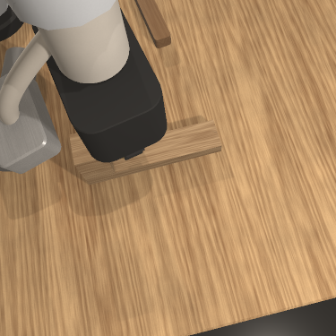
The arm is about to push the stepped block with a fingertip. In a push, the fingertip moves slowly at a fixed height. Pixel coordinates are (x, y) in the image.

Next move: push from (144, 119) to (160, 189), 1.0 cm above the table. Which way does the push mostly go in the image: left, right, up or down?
down

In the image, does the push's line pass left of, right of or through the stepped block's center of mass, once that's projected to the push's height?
Right of it

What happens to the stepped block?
It slides, and turns clockwise by about 55° (seen from above).
